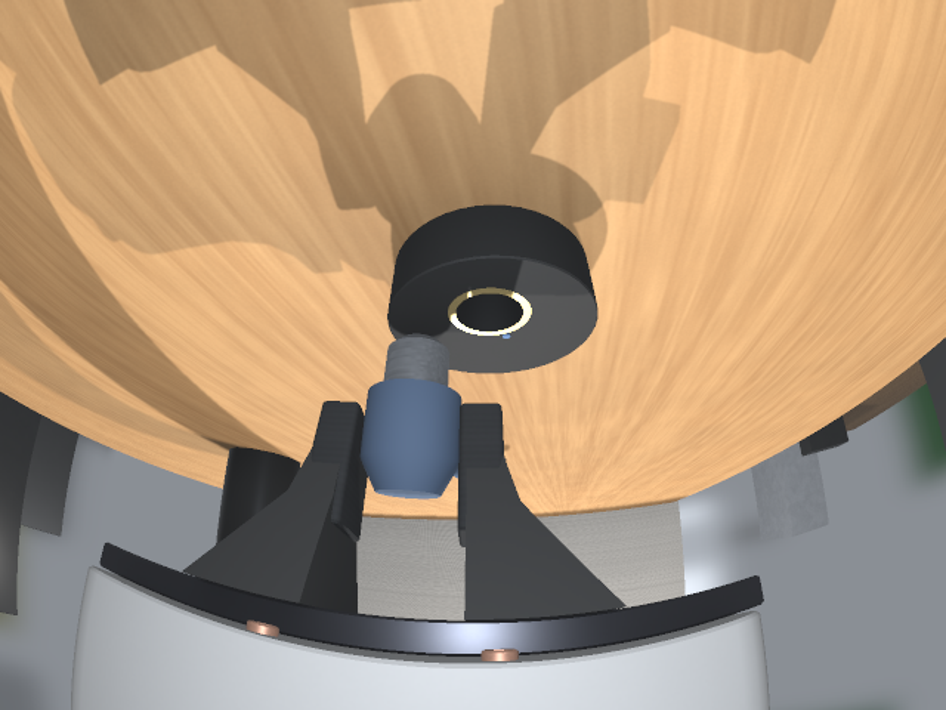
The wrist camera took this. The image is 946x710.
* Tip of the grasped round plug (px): (419, 344)
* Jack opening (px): (489, 313)
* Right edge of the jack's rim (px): (523, 315)
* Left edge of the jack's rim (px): (455, 312)
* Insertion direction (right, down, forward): [0.00, -0.88, 0.47]
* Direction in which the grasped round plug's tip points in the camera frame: [0.02, -0.88, 0.47]
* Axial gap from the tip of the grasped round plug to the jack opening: 3.4 mm
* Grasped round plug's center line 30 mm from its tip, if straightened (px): (411, 467)
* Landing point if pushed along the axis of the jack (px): (420, 332)
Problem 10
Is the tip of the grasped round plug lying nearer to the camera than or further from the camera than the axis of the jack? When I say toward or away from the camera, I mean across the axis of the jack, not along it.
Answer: Further
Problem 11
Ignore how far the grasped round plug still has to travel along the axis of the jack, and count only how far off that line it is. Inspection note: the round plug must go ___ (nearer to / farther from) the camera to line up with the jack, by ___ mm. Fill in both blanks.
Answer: Nearer to, 9.3 mm
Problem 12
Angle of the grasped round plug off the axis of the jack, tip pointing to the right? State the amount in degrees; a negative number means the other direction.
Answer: 0.9
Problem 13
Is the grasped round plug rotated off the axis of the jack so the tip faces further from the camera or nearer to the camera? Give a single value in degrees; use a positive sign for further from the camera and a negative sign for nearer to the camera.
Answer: -0.1
